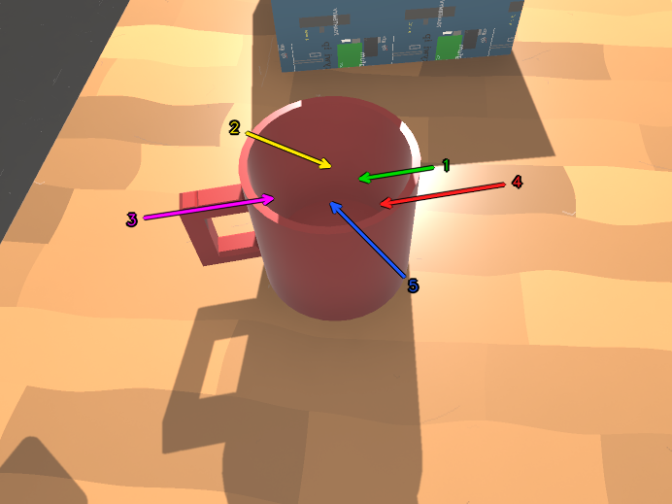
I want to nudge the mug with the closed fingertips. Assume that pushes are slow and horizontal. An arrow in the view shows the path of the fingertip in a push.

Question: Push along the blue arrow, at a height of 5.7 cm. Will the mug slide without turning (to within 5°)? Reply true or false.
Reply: true
